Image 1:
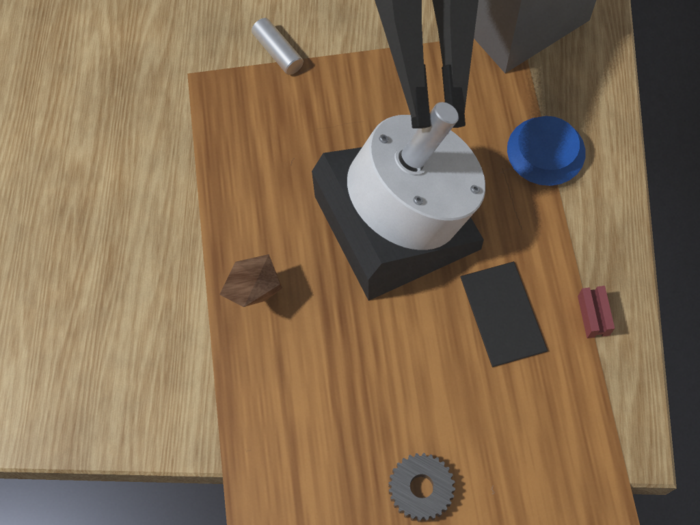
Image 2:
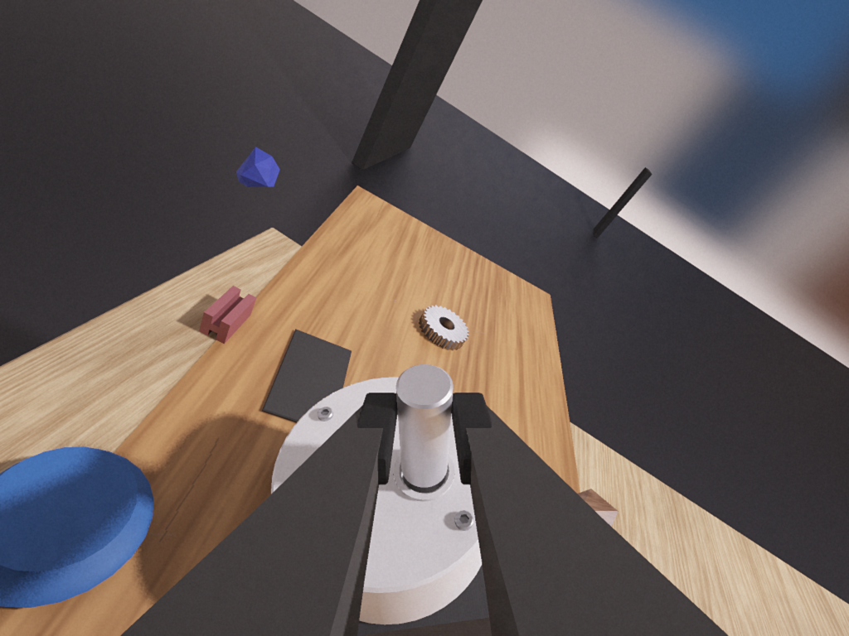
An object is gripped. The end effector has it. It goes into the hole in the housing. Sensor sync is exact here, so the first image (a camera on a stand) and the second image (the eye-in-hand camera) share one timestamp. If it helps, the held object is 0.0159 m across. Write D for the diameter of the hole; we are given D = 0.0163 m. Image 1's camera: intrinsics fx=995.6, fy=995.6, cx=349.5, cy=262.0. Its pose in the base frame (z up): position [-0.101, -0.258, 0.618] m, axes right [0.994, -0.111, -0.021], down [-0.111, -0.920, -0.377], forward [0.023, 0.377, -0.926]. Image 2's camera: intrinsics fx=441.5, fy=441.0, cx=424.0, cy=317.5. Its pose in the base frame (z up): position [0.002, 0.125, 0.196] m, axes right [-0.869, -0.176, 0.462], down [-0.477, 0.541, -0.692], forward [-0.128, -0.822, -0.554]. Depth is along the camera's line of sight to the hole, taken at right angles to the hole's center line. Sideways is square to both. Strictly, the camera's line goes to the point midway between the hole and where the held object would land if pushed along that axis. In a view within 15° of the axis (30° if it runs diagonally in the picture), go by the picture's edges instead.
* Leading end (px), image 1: (412, 158)
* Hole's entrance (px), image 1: (411, 160)
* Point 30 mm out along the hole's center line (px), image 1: (433, 129)
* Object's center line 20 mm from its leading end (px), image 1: (427, 138)
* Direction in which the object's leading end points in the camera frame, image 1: [-0.40, 0.52, 0.75]
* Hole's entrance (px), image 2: (424, 469)
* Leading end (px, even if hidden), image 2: (424, 466)
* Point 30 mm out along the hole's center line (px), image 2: (424, 419)
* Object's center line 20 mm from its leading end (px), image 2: (424, 434)
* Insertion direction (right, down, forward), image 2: [0.00, 0.74, 0.67]
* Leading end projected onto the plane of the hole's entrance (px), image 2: (424, 469)
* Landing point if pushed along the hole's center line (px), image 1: (411, 160)
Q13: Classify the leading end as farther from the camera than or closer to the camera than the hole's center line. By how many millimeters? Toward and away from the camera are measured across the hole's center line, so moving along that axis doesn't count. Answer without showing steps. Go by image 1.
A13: 0 mm
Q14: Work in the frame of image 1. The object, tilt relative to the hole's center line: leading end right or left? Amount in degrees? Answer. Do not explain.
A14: 0°
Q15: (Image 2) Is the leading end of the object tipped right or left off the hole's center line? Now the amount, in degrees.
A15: 0°
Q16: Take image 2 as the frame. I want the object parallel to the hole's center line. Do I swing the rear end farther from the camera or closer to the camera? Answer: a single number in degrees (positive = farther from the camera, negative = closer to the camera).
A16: 0
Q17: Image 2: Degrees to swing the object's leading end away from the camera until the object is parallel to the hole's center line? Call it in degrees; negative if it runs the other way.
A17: 0
